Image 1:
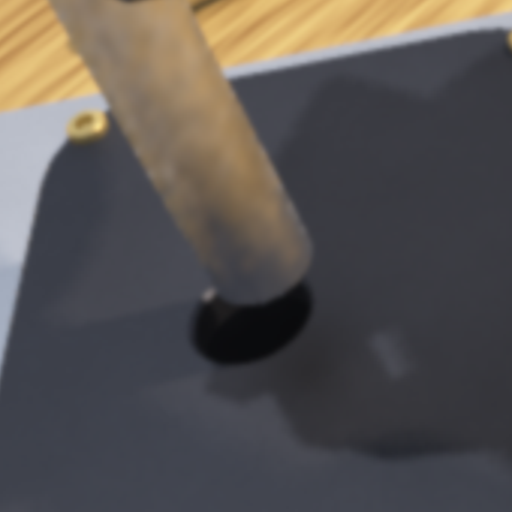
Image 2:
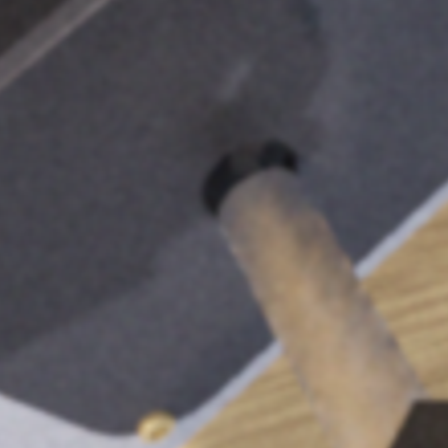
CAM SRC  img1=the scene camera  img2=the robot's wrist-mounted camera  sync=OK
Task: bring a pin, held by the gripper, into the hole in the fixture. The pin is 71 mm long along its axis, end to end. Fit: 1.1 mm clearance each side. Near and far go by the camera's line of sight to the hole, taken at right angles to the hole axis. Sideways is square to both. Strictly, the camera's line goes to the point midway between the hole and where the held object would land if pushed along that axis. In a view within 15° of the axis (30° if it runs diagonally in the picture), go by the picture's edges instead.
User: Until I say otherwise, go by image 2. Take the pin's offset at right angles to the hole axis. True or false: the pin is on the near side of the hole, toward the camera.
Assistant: True
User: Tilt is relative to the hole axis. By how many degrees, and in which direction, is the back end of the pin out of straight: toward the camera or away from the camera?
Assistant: 2°, away from the camera
